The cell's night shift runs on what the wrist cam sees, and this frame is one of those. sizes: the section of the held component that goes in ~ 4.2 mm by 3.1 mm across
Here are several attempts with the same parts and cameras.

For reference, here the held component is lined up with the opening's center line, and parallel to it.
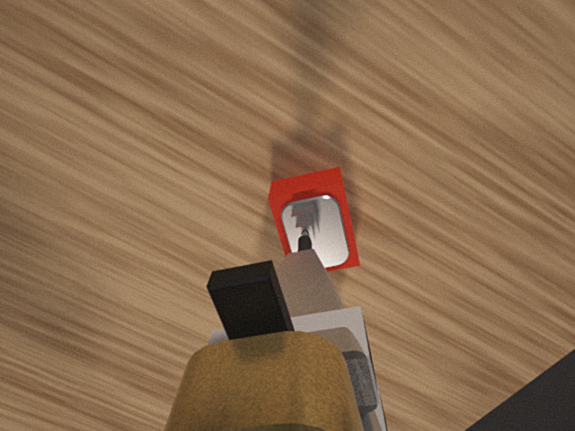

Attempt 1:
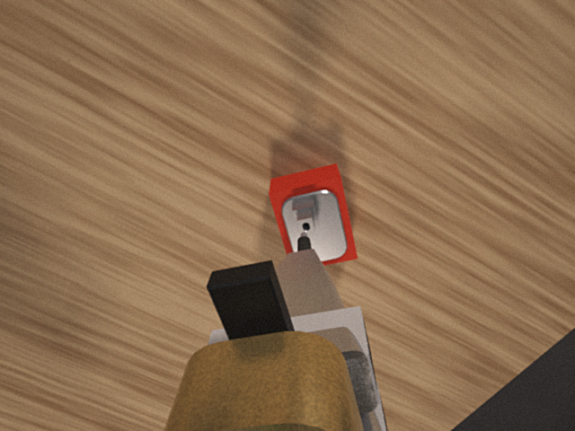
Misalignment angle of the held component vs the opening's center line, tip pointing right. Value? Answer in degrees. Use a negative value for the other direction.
1

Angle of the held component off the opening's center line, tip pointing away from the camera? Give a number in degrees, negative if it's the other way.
0

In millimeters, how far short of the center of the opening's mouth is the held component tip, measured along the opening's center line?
9 mm

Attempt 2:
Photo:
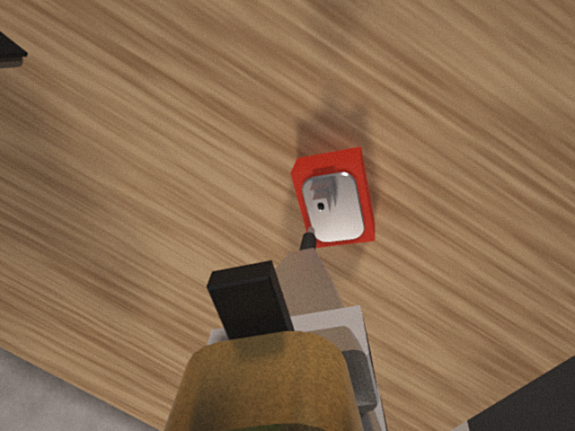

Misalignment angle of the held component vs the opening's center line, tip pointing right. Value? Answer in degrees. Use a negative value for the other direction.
-1

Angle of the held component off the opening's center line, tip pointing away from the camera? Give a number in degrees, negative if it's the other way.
-3

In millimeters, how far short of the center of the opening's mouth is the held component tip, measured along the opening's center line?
23 mm

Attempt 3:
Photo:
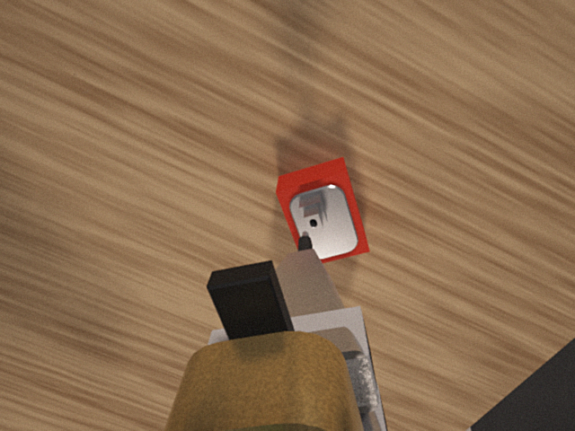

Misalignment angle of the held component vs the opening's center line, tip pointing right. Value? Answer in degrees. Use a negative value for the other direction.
0

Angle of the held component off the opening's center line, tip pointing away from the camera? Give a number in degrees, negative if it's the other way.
0

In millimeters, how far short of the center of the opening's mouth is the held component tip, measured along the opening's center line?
10 mm

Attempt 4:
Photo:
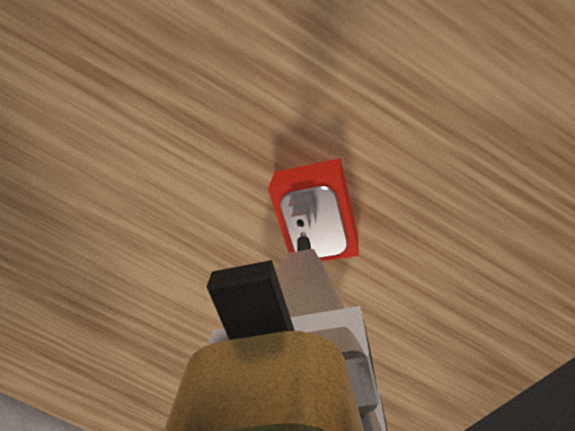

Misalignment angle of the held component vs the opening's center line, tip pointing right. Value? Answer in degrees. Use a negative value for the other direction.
-6

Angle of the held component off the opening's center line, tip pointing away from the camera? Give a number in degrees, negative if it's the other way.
3

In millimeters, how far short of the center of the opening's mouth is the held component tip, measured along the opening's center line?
8 mm

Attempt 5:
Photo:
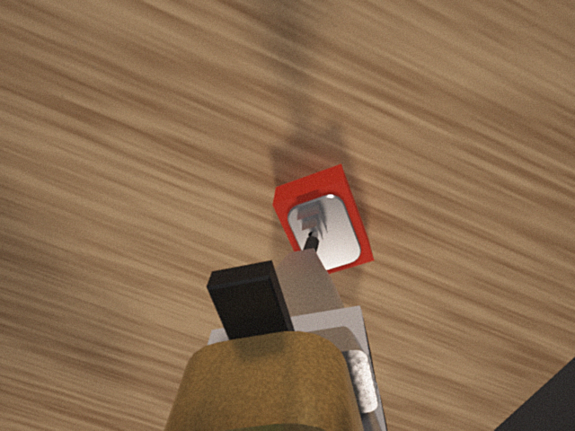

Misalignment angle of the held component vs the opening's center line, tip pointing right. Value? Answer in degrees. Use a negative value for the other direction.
10

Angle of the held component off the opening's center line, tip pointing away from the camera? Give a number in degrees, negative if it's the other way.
0

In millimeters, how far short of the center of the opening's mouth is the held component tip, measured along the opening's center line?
0 mm

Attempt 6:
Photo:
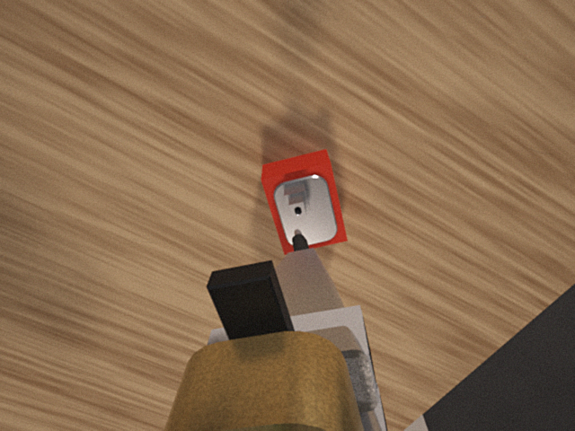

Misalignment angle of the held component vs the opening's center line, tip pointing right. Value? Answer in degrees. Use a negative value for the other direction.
-4

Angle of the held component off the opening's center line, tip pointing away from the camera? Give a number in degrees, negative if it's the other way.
-1

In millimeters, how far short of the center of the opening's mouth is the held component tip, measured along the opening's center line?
19 mm
